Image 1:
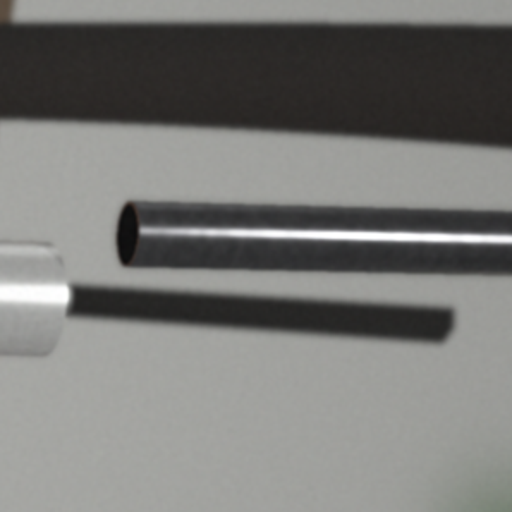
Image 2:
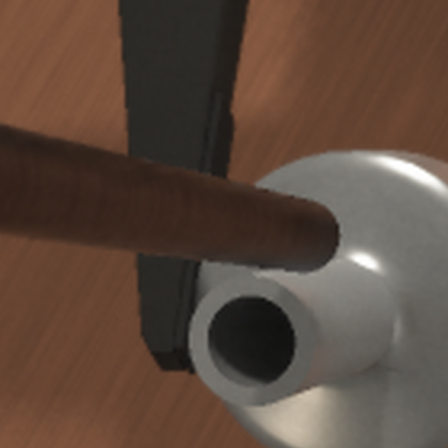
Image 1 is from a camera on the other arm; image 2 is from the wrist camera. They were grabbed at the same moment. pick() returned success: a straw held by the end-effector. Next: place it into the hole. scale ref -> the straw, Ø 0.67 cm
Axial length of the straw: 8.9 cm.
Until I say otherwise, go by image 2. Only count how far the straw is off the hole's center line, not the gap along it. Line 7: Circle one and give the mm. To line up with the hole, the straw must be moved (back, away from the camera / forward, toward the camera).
Back, away from the camera, 8 mm
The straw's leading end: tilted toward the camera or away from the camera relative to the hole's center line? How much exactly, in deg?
1° away
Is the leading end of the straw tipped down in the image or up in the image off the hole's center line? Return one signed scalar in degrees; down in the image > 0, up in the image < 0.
5
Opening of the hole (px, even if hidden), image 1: [44, 299]
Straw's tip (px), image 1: [127, 234]
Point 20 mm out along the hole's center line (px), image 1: [218, 304]
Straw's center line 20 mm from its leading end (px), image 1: [323, 239]
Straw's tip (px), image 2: [304, 236]
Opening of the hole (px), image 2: [251, 341]
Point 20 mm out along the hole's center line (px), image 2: [178, 361]
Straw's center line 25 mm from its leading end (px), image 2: [216, 220]
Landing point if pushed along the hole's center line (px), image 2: [317, 234]
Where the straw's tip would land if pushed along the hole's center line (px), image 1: [84, 232]
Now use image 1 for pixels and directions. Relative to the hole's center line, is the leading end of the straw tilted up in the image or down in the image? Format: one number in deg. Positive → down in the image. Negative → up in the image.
1
